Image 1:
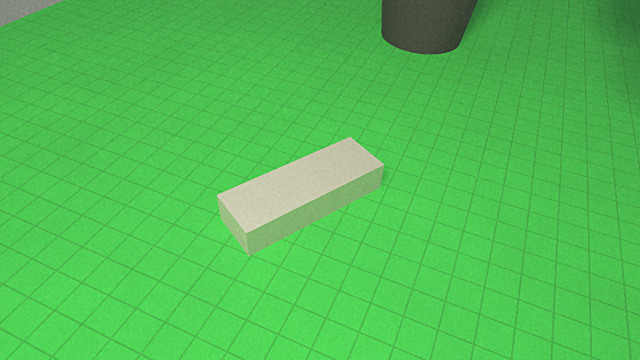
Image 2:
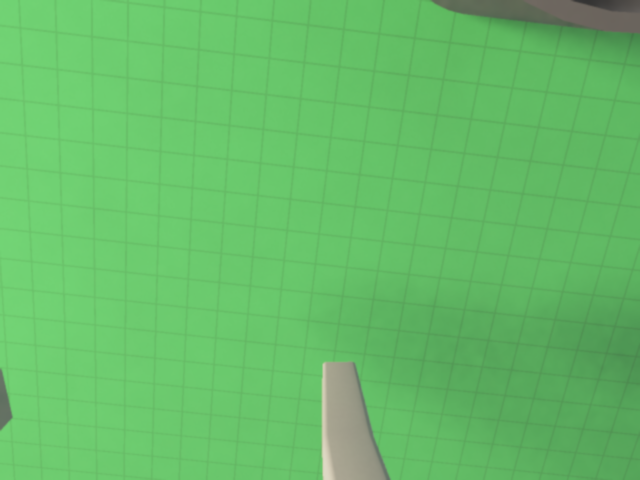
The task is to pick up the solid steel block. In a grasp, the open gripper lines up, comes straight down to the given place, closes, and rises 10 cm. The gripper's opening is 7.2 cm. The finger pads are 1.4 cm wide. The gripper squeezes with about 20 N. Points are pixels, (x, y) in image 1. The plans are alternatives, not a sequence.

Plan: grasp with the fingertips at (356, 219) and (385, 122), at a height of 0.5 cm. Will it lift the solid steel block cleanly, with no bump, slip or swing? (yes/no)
no

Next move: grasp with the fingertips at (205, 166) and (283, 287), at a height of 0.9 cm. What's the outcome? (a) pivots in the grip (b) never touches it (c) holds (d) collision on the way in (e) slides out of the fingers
c

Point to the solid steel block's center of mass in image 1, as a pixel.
(304, 191)

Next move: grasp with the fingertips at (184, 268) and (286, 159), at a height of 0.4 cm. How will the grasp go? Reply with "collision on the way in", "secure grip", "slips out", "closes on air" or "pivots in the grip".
slips out

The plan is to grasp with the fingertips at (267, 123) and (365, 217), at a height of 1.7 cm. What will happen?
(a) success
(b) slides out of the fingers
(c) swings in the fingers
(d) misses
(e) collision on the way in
d

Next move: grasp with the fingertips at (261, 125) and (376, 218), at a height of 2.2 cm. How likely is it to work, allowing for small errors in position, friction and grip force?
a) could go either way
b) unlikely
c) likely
b

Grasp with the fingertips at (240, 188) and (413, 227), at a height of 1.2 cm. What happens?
A finger hits the solid steel block on the way in.

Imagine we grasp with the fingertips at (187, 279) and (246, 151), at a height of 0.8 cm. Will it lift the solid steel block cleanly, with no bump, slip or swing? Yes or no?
No

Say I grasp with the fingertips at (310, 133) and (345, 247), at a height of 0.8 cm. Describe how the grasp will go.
It's held firmly, and lifts cleanly.

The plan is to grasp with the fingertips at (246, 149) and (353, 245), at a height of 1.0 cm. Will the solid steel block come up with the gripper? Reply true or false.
true

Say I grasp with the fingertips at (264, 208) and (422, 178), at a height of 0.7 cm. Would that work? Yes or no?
No

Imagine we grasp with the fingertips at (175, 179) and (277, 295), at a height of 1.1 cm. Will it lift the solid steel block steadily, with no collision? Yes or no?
No
